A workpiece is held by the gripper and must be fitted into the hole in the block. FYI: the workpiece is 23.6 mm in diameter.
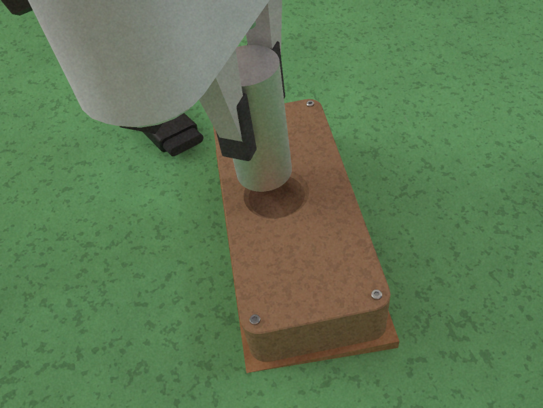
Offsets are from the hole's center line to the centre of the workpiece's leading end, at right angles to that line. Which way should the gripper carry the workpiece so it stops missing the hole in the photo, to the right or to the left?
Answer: It should carry it to the right.

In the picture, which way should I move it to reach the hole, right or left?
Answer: right

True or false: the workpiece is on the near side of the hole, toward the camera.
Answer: False

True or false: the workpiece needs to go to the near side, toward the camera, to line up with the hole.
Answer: True

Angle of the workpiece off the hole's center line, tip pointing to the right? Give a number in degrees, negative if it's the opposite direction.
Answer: 0.2

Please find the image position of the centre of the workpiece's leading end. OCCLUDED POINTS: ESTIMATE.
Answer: x=264, y=170

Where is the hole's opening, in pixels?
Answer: x=276, y=192

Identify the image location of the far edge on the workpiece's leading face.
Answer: x=261, y=151

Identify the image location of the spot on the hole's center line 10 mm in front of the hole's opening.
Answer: x=273, y=177

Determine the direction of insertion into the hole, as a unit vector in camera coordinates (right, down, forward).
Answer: [0.11, 0.64, 0.76]

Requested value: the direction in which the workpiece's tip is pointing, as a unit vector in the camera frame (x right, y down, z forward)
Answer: [0.11, 0.63, 0.77]

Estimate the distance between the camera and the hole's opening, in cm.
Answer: 22.4 cm

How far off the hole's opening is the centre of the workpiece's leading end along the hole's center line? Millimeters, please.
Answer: 12.8 mm

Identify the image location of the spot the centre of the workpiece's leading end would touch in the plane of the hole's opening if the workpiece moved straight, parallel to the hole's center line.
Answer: x=267, y=190
